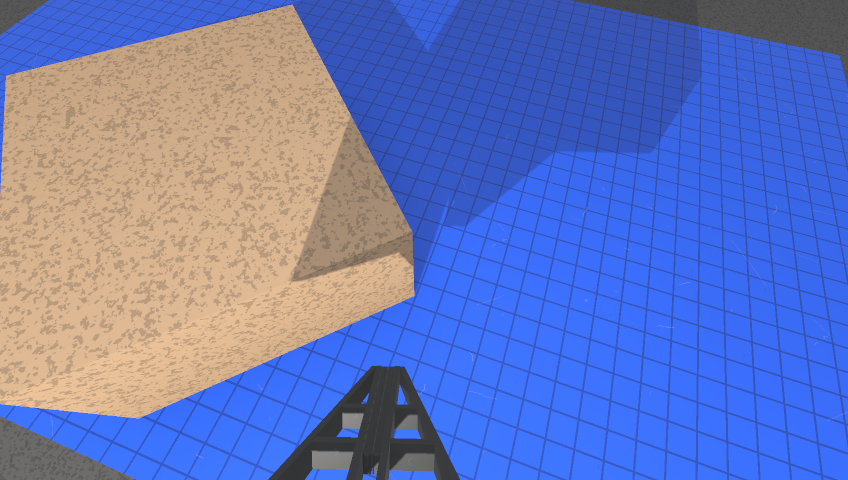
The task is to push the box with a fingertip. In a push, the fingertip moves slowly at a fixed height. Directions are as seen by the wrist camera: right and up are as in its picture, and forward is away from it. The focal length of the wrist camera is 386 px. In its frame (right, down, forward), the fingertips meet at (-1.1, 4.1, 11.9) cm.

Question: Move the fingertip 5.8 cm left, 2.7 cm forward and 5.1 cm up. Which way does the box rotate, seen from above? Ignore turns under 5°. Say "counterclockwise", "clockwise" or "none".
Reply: none

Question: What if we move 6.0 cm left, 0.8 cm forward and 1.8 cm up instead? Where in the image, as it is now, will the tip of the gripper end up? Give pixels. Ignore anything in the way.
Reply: (207, 311)

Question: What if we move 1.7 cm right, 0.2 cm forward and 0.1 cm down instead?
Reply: (444, 375)

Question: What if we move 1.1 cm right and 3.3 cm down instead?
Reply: (422, 479)

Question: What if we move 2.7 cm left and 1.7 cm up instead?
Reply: (299, 319)

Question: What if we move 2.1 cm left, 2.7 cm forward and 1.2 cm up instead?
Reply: (339, 317)

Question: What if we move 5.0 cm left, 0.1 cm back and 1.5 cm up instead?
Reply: (224, 324)
